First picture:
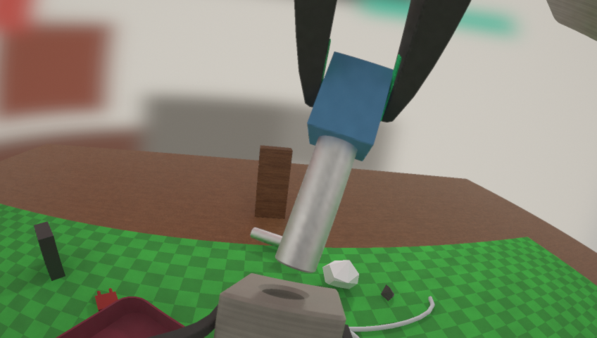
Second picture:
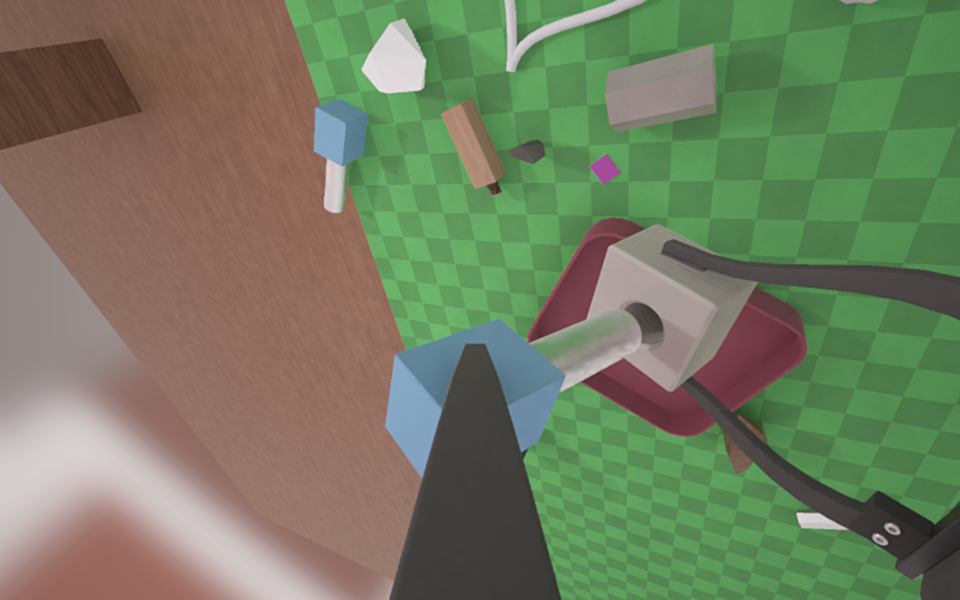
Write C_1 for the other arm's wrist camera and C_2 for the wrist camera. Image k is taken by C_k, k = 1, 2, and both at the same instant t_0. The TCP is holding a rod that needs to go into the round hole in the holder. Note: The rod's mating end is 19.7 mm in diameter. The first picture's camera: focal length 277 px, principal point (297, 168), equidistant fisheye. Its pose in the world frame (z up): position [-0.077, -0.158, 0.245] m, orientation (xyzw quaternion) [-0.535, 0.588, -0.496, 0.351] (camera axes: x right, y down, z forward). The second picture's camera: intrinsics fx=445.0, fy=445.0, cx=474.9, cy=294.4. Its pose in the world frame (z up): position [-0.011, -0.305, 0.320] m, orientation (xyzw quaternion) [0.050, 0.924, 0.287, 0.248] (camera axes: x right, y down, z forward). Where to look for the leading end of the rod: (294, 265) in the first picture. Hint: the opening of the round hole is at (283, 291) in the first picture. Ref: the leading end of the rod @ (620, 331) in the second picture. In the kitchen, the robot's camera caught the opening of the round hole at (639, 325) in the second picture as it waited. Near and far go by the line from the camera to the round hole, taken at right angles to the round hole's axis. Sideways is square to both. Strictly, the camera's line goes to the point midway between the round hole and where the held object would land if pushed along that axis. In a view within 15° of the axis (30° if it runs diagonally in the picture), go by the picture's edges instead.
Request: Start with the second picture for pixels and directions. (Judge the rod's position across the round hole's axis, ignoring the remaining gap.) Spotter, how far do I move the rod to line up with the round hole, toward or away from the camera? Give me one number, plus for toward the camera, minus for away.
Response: -1.9 mm
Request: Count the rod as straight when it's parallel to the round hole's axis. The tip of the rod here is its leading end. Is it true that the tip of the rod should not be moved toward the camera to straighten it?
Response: No
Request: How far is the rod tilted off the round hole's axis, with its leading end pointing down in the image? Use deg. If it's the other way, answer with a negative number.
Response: 4
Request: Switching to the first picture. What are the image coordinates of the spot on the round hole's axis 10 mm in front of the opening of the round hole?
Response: (287, 270)
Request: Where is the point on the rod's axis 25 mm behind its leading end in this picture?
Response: (313, 214)
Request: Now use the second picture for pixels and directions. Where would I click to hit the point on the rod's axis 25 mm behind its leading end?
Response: (584, 348)
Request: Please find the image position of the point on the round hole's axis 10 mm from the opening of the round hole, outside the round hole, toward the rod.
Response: (625, 334)
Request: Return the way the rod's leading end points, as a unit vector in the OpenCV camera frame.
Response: [0.76, -0.22, 0.61]
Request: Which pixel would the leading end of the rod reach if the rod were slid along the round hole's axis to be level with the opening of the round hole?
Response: (639, 319)
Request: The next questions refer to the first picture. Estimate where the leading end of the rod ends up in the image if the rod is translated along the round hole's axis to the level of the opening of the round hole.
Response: (289, 291)
